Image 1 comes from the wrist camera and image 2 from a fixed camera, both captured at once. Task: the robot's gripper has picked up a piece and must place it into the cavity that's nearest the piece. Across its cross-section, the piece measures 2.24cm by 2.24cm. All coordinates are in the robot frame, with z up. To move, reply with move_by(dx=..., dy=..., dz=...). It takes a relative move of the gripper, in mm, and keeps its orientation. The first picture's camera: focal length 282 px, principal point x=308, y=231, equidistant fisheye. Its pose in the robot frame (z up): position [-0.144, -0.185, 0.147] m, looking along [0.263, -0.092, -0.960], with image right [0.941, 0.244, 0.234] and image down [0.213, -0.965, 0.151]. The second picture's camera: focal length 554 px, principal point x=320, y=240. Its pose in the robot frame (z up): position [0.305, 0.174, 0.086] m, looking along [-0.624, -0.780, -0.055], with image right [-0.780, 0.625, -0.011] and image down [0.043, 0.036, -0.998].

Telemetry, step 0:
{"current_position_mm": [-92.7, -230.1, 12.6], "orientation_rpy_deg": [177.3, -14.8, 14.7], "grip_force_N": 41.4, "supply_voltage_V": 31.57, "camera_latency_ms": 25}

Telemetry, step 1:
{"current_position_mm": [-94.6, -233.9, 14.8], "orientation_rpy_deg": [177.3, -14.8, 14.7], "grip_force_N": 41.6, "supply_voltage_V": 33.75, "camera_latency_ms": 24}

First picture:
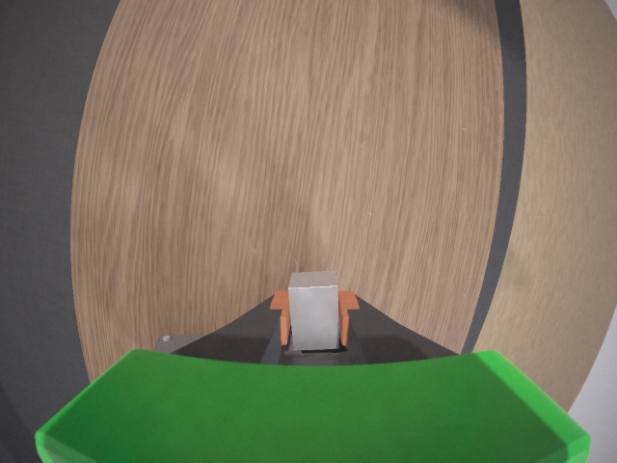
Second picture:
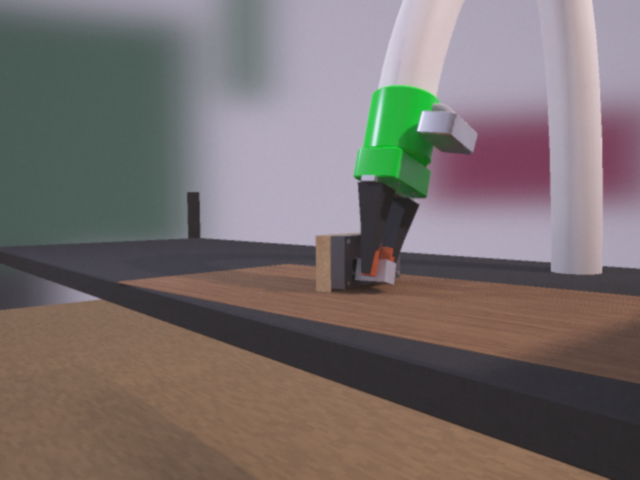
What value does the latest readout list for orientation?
[177.3, -14.8, 14.7]
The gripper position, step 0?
[-92.7, -230.1, 12.6]
